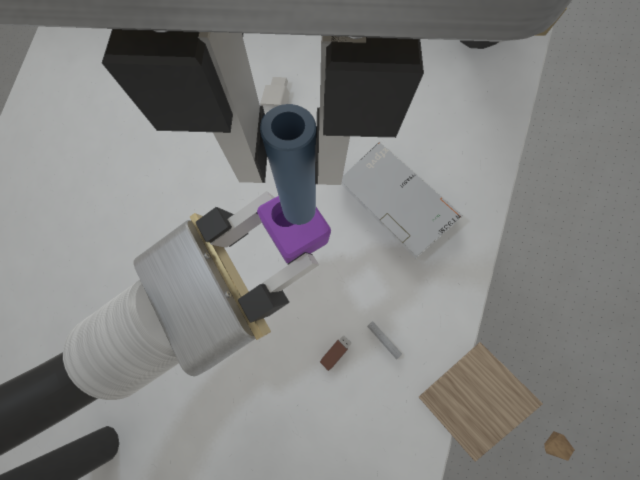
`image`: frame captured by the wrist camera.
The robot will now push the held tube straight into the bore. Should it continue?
Not yet. Move the held tube 0.0092 m left and 0.0102 m away from the camera. Then push it straight in.
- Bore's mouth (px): [285, 213]
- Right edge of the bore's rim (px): [299, 212]
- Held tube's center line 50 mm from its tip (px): [293, 164]
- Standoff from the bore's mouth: 0.0290 m
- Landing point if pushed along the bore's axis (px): [300, 225]
